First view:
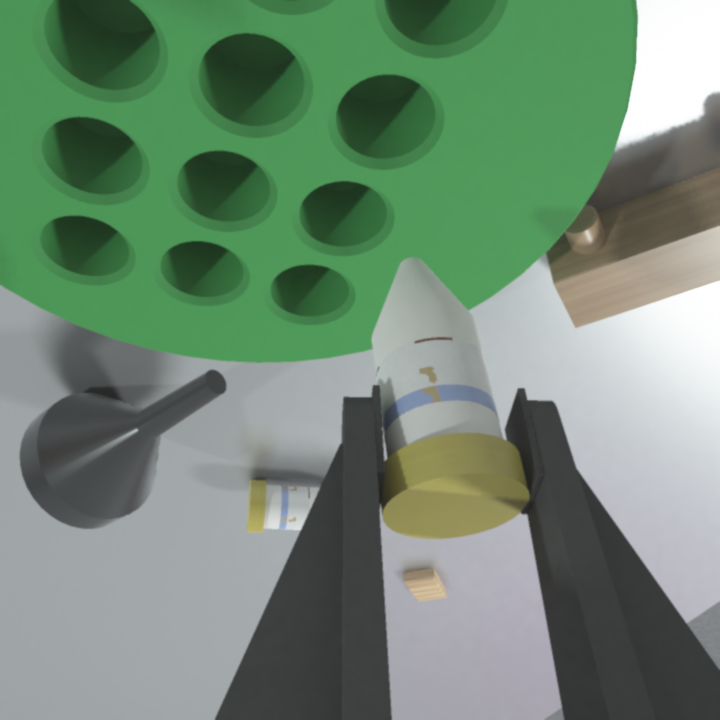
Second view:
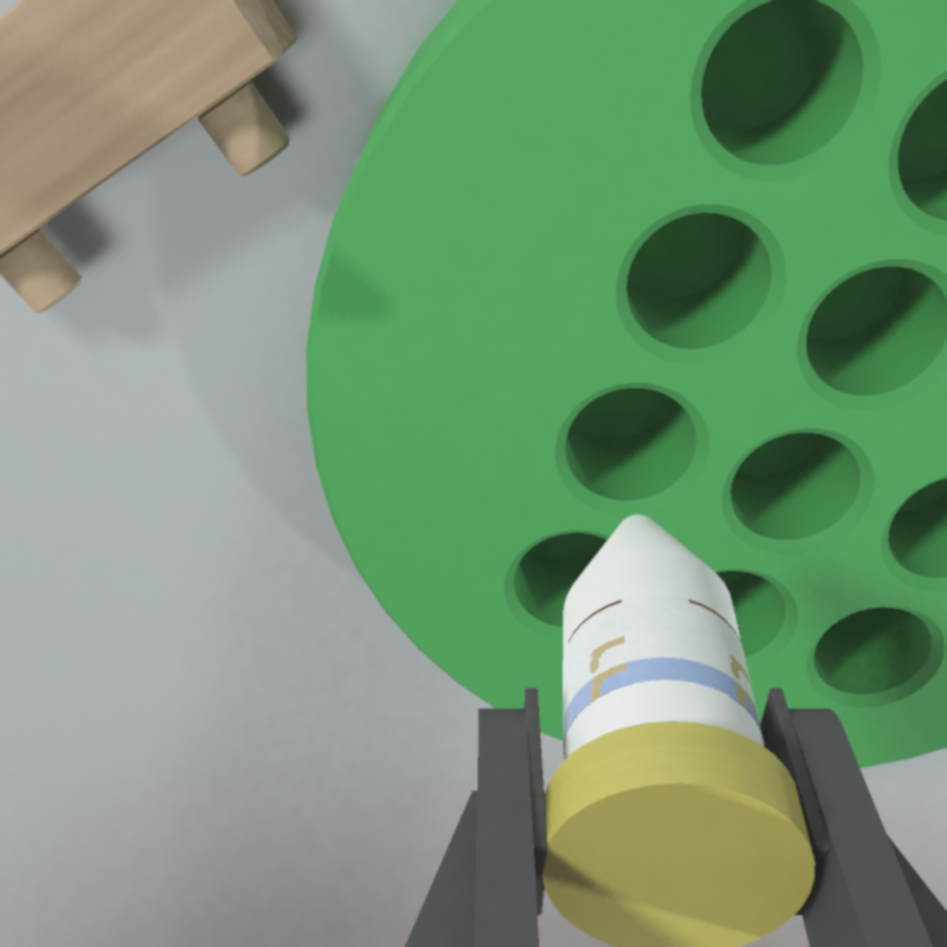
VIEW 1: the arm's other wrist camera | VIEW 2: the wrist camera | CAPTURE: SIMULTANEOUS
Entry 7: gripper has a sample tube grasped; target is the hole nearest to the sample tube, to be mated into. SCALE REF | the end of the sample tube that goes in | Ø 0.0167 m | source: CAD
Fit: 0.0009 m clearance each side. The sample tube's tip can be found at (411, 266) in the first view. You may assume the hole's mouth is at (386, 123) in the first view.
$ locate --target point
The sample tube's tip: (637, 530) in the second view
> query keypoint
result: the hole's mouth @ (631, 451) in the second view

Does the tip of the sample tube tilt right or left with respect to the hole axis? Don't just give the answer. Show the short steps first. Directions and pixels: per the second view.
Tip at (637, 530)
30 mm back along its center line: (659, 727)
If it were straight, that would be at (678, 727)
The difference has a component of 18.9 px left
At about 11.58 px/mm, that's 18.9 / 11.58 = 1.6 mm
Its rear end leans asin(1.6 / 30) = 3° that way, so its tip points right
So: Right
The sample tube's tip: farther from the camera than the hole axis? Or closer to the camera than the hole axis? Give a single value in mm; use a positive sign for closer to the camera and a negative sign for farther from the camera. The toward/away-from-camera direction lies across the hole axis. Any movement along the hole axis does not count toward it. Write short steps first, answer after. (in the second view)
The second view: tip at (637, 530), hole at (631, 451)
The first view: tip at (411, 266), hole at (386, 123)
Let g be the gap along the axis, d the offset away from the second view's camera, and s the offset to the right in the second view
s ≈ -1.3 mm
In the second view it looks 8.8 mm out along the axis: 0.52 g + 0.85 d + 0.01 s = 8.8
In the first view it looks 23.5 mm out along the axis: 0.6 g - 0.8 d + 0.07 s = 23.5
Solving: g = 29.3 mm, d = -7.5 mm
So: 7.5
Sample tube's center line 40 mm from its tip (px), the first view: (449, 476)
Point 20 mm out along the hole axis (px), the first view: (393, 197)
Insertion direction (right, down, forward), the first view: [-0.04, -0.81, 0.59]
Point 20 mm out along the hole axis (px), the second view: (650, 533)
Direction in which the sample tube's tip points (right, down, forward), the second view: [0.07, -0.53, 0.85]
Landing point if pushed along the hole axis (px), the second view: (612, 407)
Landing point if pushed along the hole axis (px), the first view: (399, 154)
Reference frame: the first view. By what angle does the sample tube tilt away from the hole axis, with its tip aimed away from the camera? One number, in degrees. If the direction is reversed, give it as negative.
0
